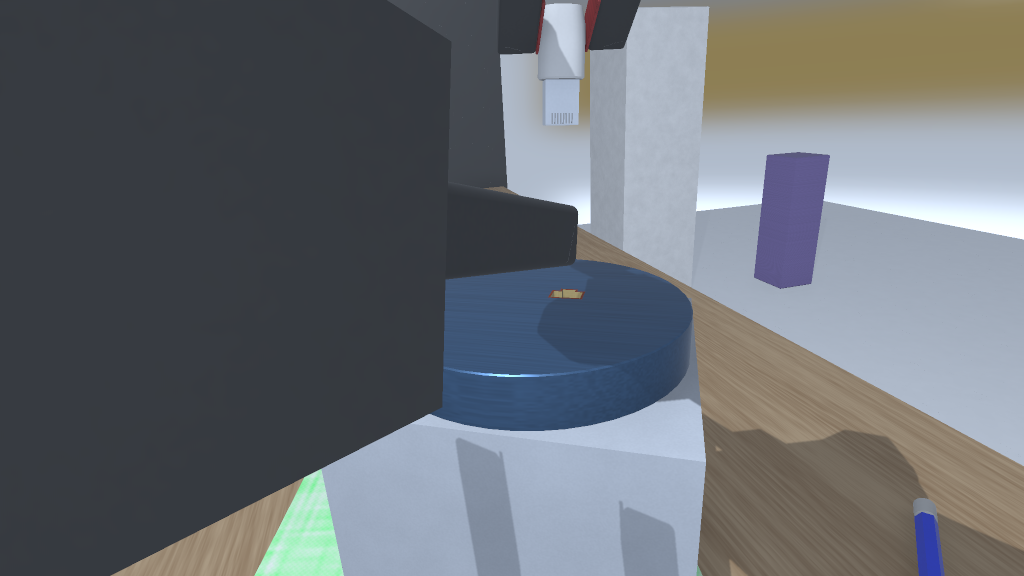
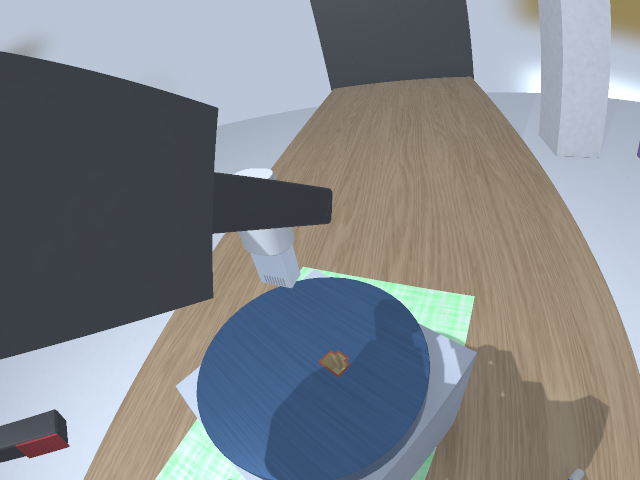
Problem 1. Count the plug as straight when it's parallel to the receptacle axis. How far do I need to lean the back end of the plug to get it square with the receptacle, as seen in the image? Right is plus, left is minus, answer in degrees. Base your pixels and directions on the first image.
-2°

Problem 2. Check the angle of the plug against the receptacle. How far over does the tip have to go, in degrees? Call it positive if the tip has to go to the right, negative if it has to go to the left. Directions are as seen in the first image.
+2°

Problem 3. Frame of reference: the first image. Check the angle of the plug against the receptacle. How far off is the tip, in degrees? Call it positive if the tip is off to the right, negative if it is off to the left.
-2°

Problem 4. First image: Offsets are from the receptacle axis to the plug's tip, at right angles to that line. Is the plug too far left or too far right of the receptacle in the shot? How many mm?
Left, 1.1 mm

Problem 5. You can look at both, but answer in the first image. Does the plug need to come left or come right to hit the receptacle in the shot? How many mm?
Right, 1.1 mm

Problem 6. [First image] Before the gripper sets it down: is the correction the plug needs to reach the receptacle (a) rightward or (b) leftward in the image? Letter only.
a

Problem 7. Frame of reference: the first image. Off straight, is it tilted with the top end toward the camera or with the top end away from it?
Top away

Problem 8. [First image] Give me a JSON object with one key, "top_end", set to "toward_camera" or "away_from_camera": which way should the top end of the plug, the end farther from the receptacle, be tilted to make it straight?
{"top_end": "toward_camera"}

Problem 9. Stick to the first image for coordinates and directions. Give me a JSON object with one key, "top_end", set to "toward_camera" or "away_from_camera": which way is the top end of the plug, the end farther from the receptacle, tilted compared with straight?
{"top_end": "away_from_camera"}

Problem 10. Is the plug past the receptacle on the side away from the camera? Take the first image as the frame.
No
